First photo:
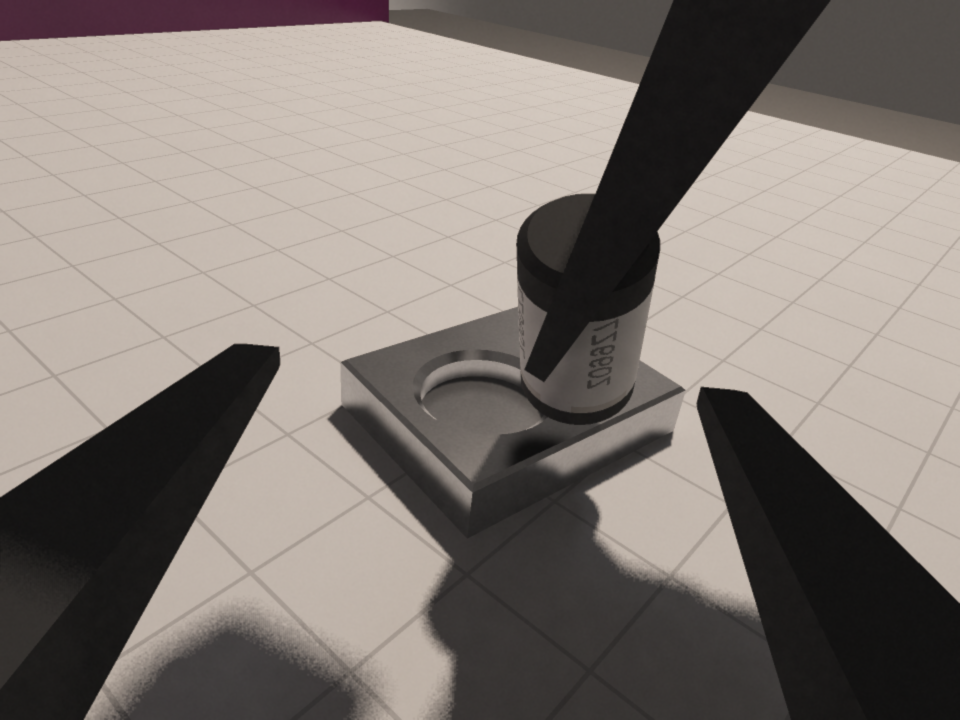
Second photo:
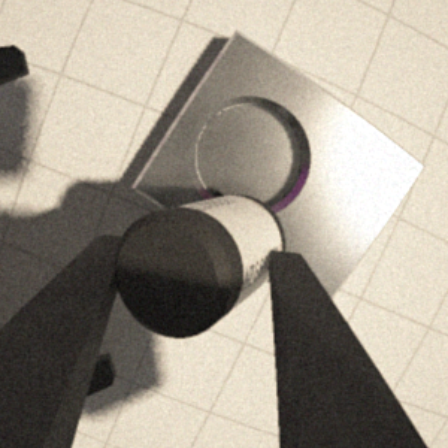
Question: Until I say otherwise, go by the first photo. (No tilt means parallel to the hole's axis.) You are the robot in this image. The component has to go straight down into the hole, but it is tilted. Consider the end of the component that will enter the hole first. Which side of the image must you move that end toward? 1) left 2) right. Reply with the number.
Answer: 1
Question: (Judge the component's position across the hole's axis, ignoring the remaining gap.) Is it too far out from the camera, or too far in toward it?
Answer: Too far in toward the camera, 6 mm.
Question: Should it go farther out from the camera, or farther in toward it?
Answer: Farther out from the camera, 6 mm.
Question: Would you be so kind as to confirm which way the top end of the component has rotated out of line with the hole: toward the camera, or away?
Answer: Toward
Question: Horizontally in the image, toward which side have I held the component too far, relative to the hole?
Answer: The right.
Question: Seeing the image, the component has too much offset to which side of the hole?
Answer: The right
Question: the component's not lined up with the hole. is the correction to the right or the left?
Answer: to the left
